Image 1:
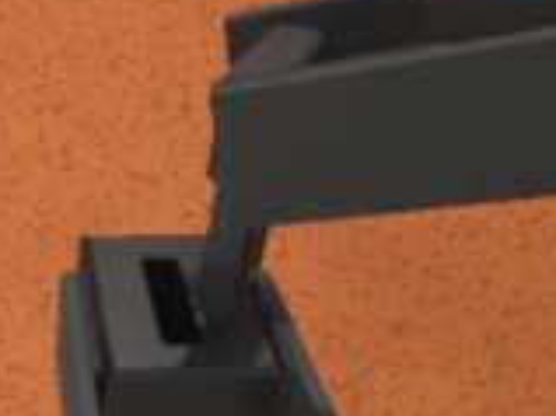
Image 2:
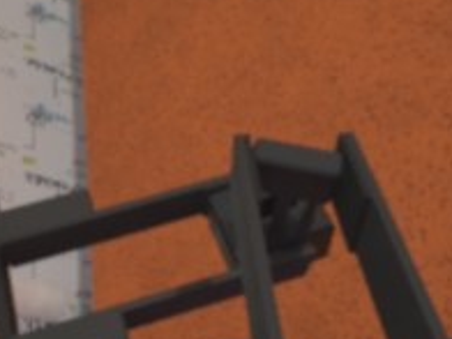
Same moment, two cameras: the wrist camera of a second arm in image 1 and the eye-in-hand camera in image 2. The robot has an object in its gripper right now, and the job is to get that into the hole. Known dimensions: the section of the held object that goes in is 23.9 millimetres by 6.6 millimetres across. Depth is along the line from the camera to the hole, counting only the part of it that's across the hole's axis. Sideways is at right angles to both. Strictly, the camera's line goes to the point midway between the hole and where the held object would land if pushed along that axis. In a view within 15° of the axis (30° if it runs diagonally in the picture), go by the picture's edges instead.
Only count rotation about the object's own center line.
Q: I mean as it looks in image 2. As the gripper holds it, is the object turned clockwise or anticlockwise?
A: Clockwise
